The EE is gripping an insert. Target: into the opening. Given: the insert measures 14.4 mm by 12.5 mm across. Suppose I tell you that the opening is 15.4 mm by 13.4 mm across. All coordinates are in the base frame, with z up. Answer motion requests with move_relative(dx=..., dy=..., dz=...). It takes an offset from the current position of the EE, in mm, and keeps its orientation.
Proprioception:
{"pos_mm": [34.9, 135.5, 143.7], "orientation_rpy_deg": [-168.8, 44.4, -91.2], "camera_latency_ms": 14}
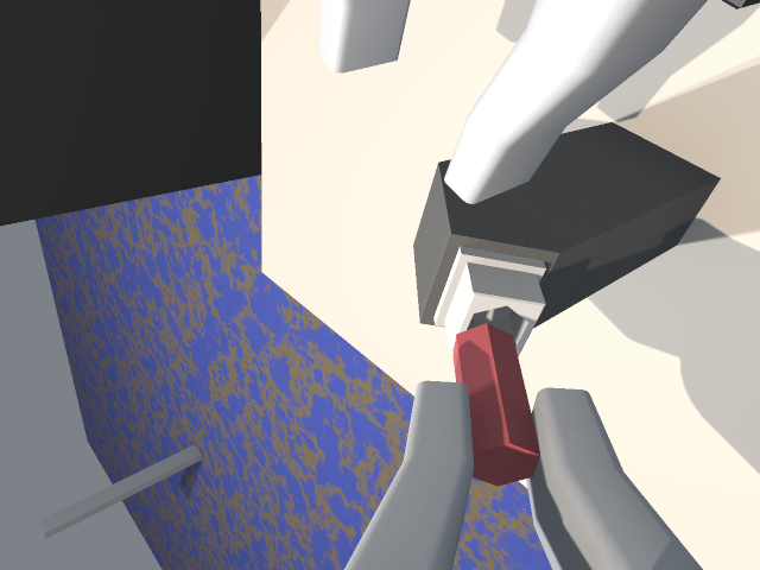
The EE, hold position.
move_relative(dx=0.0, dy=0.0, dz=0.0)

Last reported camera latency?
14 ms
